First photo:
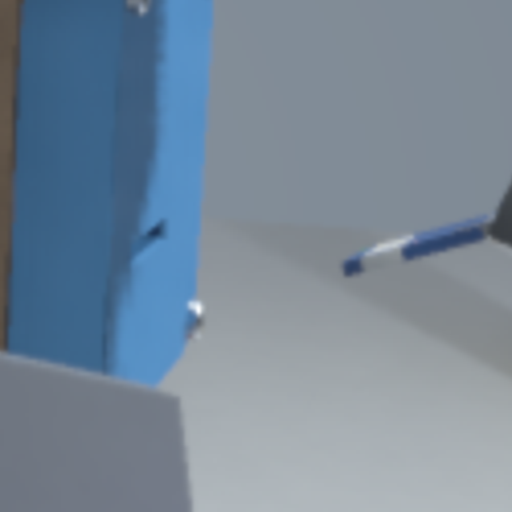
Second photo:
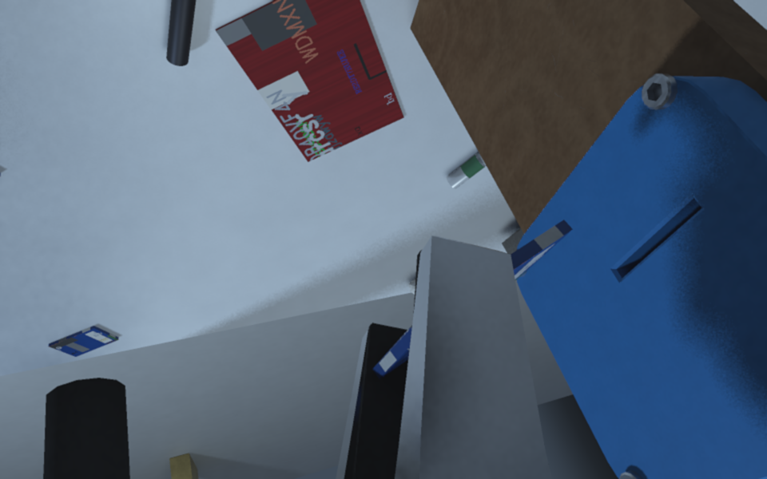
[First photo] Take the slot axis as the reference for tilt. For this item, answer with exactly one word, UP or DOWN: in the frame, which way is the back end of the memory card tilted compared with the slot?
UP

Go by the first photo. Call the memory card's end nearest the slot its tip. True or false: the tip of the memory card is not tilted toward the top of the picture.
True

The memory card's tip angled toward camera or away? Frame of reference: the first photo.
away

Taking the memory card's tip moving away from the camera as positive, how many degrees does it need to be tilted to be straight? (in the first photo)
-4°

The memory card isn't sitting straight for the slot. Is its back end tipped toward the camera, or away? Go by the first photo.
Toward
